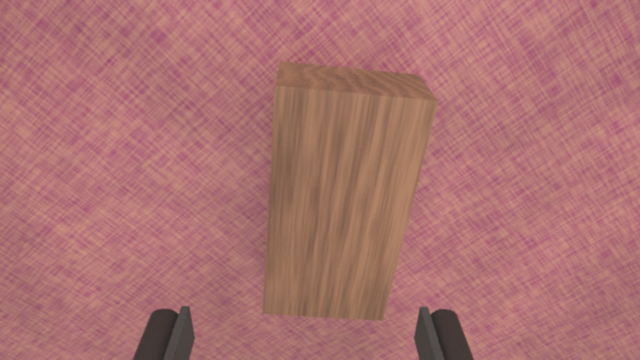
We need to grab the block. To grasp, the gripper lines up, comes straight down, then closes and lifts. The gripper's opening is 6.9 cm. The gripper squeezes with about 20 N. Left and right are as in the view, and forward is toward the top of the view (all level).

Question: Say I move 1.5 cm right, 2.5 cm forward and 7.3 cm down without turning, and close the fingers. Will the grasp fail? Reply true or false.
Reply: false

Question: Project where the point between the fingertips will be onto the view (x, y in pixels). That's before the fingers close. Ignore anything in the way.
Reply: (340, 144)

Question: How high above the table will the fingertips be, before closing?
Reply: 1.8 cm

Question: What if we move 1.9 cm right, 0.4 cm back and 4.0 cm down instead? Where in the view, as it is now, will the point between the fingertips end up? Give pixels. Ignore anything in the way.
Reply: (355, 248)

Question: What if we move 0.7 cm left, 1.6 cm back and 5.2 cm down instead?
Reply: (289, 253)

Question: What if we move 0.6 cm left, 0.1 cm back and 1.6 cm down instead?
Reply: (288, 288)

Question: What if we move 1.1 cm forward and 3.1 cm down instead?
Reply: (305, 233)
